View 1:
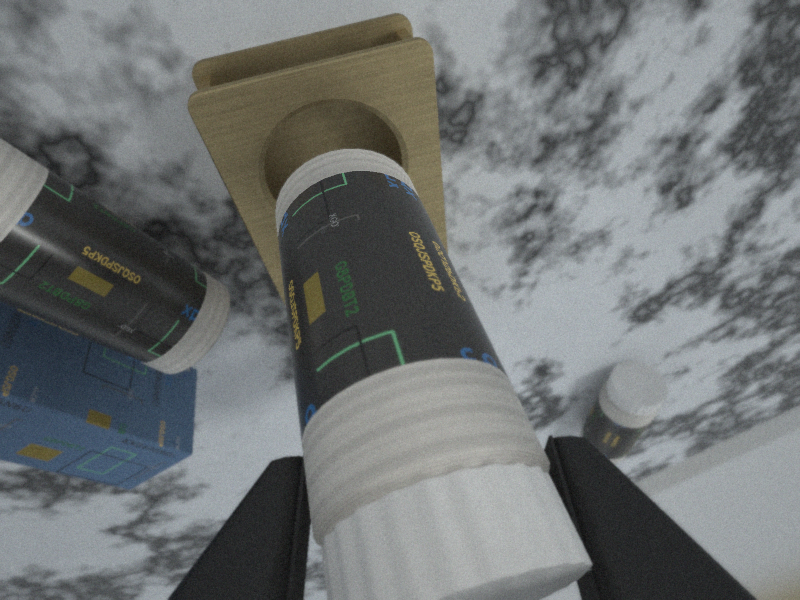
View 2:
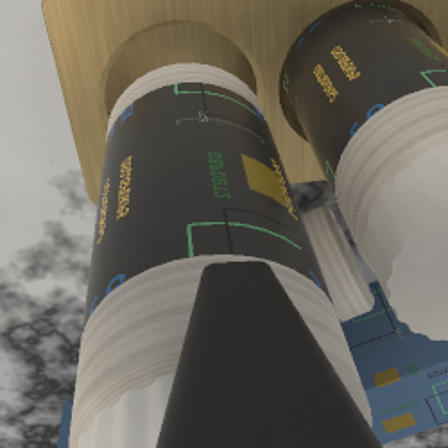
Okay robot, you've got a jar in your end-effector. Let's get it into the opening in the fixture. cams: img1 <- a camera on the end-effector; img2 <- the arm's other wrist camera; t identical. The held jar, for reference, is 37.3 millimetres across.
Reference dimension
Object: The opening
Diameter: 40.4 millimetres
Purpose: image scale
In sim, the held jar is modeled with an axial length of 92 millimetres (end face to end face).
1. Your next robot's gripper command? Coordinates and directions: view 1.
It's lined up and straight, so guide it straight in.
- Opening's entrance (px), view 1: [336, 174]
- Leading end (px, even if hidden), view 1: [347, 210]
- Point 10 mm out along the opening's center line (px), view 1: [342, 193]
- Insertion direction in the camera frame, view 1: [-0.25, -0.71, 0.66]
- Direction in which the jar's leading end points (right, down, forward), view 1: [-0.25, -0.71, 0.66]
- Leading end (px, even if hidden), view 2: [187, 134]
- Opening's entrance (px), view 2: [181, 101]
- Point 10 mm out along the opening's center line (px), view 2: [183, 119]
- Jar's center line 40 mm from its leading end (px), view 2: [199, 243]
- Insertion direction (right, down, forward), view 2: [-0.07, -0.56, 0.83]
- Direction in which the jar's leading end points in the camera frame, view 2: [-0.07, -0.55, 0.83]
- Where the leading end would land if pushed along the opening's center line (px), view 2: [183, 101]
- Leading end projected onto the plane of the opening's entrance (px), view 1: [336, 175]
